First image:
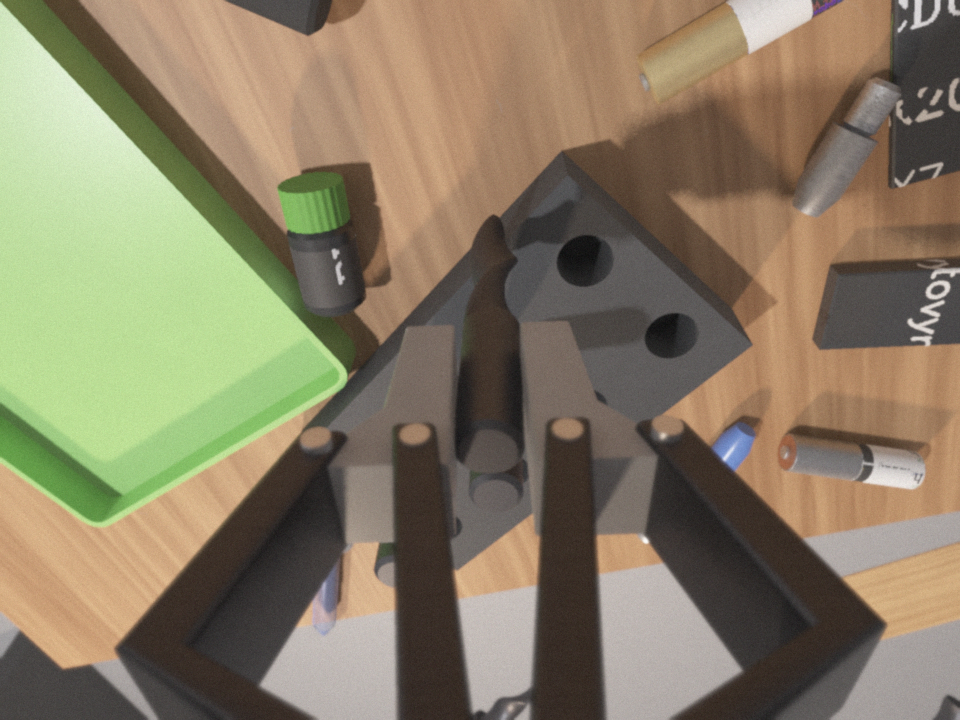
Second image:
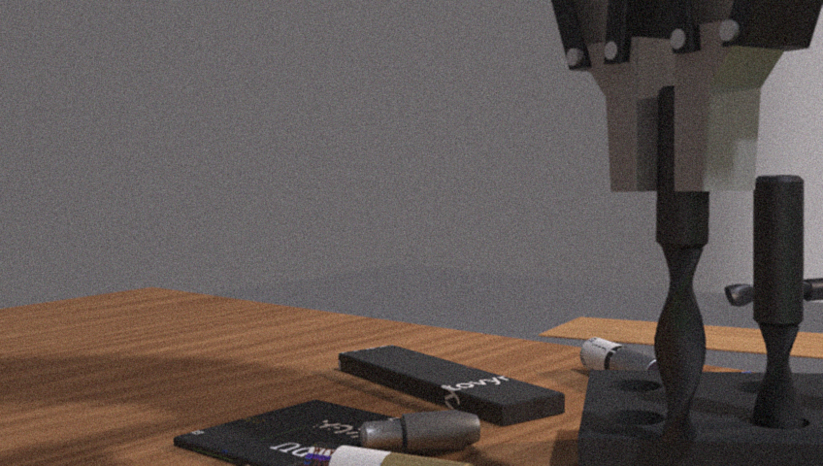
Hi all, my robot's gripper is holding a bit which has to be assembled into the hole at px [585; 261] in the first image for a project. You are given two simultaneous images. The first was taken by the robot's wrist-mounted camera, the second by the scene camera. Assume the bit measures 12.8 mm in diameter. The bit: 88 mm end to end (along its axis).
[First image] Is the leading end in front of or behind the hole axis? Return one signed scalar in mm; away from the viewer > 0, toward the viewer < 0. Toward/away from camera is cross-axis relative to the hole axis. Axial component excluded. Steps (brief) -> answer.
The first image: leading end at (494, 235), hole at (585, 261)
The second image: leading end at (678, 438), hole at (634, 417)
Let g be the gap along the axis, d the offset away from the first image's camera, and s the offset to the right in the first image
s ≈ -24.7 mm
In the first image it looks -13.3 mm out along the axis: 0.44 g + 0.89 d + 0.13 s = -13.3
In the second image it looks -4.9 mm out along the axis: 0.97 g + 0.2 d + 0.17 s = -4.9
Solving: g = 1.8 mm, d = -12.2 mm
Answer: -12.2
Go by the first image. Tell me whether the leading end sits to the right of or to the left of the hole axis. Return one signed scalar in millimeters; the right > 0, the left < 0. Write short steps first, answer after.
Leading end at (494, 235), hole at (585, 261)
Gap along the axis ≈ 1.7 mm
Pushed straight in, it lands at (494, 233)
Its miss has a component of 86.7 px to the left
Scale that way ≈ 3.52 px/mm
Offset = 86.7 / 3.52 = 24.6 mm
Answer: -24.6
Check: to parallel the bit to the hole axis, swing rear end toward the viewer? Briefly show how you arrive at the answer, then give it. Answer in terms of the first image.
If it were straight, the bit would be seen about 23° from end-on
It's seen about 25° from end-on
Its rear end leans 25 - 23 = 2° away from the viewer, so its leading end points toward the viewer
Answer: Yes
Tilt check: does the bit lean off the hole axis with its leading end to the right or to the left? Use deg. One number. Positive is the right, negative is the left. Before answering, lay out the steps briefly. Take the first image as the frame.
Leading end at (494, 235)
50 mm back along its center line: (491, 332)
If it were straight, that would be at (492, 325)
The difference has a component of 1.3 px to the left
At about 4.54 px/mm, that's 1.3 / 4.54 = 0.3 mm
Its rear end leans asin(0.3 / 50) = 0° that way
Answer: 0
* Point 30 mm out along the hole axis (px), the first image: (597, 312)
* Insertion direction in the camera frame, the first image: [0.03, -0.55, 0.83]
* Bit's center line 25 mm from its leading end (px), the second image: (680, 340)
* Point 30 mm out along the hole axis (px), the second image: (633, 310)
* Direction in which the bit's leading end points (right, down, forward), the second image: [0.00, 1.00, 0.08]
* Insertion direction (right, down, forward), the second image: [0.03, 1.00, 0.09]
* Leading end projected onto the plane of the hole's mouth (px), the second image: (678, 444)
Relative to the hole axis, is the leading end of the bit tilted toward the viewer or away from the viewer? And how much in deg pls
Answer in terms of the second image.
Toward, 1°
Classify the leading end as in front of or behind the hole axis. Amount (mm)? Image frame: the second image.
In front, 25.2 mm
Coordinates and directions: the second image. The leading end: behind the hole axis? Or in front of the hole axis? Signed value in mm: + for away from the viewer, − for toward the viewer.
-25.2
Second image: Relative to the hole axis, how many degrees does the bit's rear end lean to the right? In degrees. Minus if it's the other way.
1
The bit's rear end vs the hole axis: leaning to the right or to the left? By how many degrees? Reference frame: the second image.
Right, 1°
